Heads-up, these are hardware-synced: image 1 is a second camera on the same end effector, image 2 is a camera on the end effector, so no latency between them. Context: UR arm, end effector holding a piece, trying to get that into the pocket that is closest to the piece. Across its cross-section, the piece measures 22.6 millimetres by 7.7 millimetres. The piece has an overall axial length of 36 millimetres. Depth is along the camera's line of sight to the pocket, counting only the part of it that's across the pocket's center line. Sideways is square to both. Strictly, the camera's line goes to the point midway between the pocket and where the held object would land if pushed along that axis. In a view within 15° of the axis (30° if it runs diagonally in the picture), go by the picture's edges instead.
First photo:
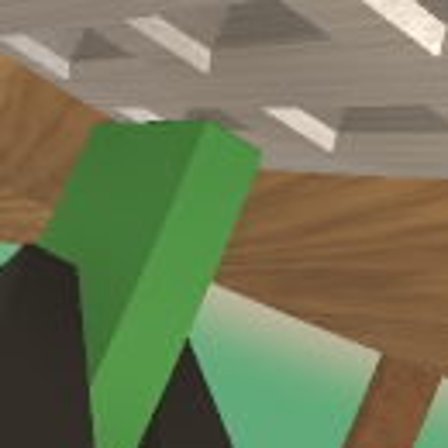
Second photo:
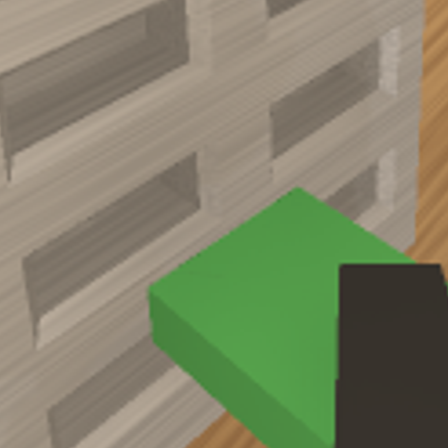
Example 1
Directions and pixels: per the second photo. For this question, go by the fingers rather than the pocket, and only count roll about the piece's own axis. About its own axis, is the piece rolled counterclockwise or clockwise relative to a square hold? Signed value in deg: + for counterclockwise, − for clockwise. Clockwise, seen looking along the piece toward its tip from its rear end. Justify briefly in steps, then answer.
Across its tip, its midline runs from x=148, y=313 to x=297, y=210
Square in the fingers, that would run from x=148, y=313 to x=297, y=210
So it's rolled about 0°
=> 0
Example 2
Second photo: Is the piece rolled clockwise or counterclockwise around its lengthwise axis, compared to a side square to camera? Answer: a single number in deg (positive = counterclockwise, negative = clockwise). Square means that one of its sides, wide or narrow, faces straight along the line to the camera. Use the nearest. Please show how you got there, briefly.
Across its tip, its midline runs from x=148, y=313 to x=297, y=210
Square to the camera, that would run from x=166, y=346 to x=285, y=176
So it's rolled about 34° clockwise
=> -34
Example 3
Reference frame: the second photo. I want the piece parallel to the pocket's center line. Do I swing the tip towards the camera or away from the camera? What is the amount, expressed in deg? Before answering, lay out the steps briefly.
Tip at x=227, y=258
10 mm back along its center line: x=288, y=304
If it were straight, that would be at x=290, y=302
The difference has a component of 0.9 px towards the camera
At about 4.61 px/mm, that's 0.9 / 4.61 = 0.2 mm
Its rear end leans asin(0.2 / 10) = 1° that way, so its tip points away from the camera
=> Towards, 1°
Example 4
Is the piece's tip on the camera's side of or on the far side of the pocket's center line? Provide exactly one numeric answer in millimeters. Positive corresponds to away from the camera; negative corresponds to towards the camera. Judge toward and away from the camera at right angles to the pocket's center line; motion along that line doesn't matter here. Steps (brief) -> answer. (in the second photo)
The second photo: tip at x=227, y=258, pocket at x=132, y=237
The first photo: tip at x=173, y=136, pocket at x=236, y=40
Let g be the gap along the axis, d the offset away from the second photo's camera, and s the offset downward in the second photo
s ≈ -4.3 mm
In the second photo it looks 10.3 mm out along the axis: 0.78 g + 0.63 d + 0.01 s = 10.3
In the first photo it looks -2.3 mm across the axis (right is positive): -1.0 d - 0.03 s = -2.3
Solving: g = 11.3 mm, d = 2.4 mm
=> 2.4
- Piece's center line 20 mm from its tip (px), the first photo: x=98, y=305
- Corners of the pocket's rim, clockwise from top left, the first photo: x=145, y=27, x=276, y=9, x=341, y=55, x=204, y=65
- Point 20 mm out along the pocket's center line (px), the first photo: x=163, y=210
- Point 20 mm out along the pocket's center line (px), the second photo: x=249, y=325
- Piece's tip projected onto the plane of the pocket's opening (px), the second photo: x=164, y=213
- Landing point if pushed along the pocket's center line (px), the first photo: x=213, y=45
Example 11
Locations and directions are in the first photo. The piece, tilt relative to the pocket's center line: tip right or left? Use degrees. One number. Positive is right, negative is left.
-1
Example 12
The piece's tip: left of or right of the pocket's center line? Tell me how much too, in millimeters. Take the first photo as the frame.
Left, 2.3 mm
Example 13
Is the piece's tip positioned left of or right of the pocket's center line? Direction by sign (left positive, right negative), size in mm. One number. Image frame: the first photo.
2.3
